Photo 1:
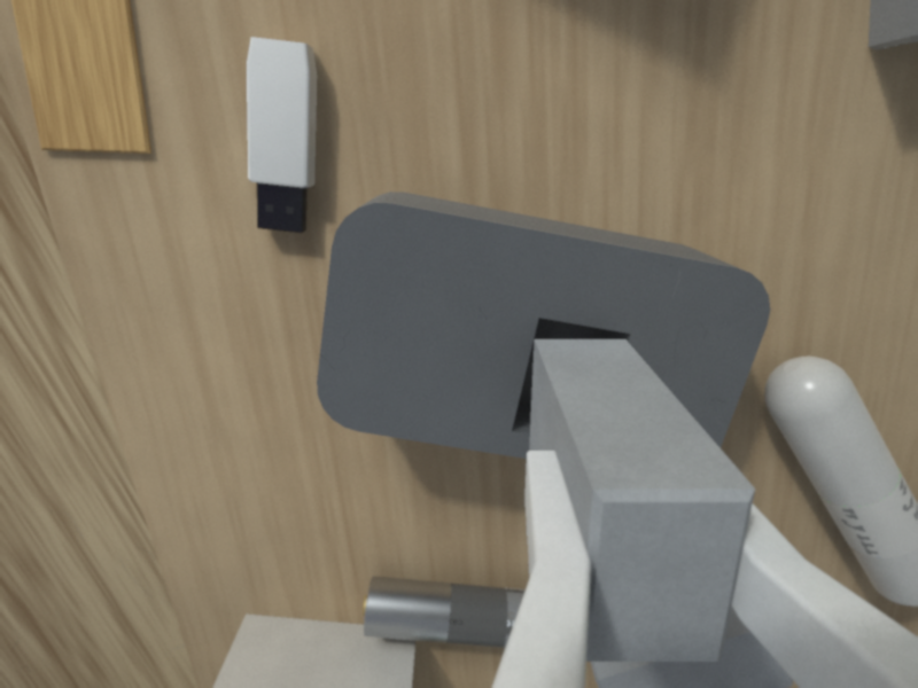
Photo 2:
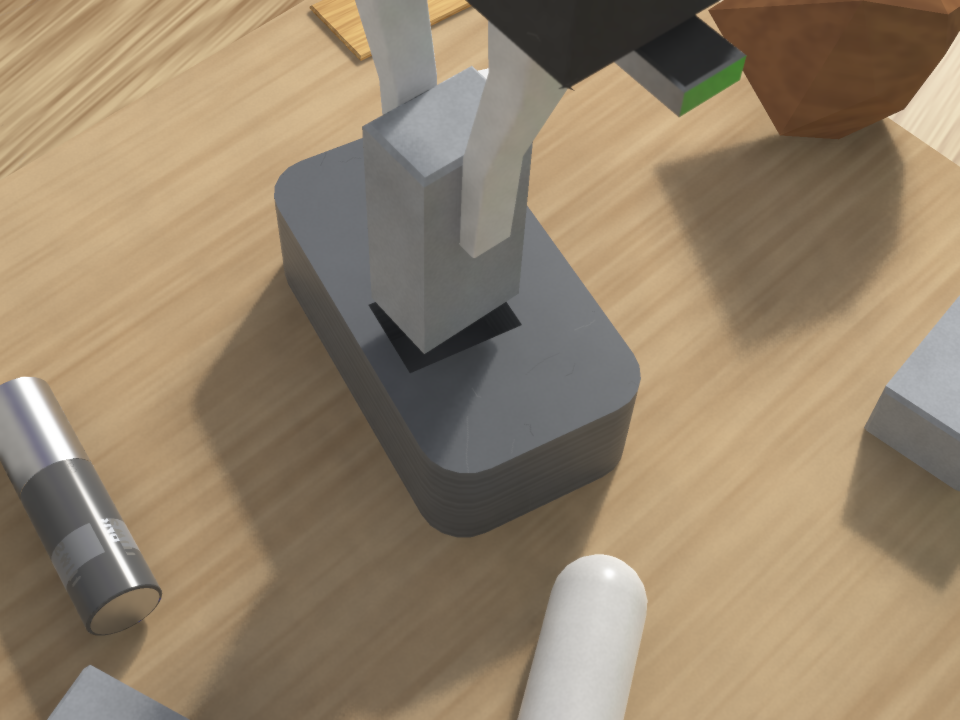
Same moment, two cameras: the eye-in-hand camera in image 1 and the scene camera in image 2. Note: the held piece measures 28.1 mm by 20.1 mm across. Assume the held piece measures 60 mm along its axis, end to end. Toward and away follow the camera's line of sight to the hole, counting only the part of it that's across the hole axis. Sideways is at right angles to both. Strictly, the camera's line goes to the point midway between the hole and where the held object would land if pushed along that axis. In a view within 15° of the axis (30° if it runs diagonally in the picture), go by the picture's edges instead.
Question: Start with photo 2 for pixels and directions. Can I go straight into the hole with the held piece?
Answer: No. Turn the held piece 10° clockwise, as seen from its rear end. Then push it straight in.
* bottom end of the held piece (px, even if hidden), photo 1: (574, 395)
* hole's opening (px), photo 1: (569, 384)
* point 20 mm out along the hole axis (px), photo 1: (587, 422)
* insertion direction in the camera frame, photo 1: [0.00, -0.33, 0.94]
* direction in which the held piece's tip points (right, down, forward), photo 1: [0.00, -0.33, 0.94]
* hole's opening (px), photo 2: (445, 314)
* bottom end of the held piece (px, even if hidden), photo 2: (445, 298)
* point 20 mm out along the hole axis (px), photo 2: (446, 263)
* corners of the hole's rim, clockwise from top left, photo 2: (368, 304), (478, 259), (522, 325), (409, 373)
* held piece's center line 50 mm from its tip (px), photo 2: (448, 154)
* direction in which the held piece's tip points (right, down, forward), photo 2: [-0.03, 0.55, 0.83]
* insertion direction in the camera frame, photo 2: [-0.04, 0.55, 0.83]
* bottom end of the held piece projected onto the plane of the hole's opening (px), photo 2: (445, 314)
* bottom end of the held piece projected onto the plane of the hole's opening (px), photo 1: (569, 384)
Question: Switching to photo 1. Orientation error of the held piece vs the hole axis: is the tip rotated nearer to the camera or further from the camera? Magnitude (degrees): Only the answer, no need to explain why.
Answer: 0°
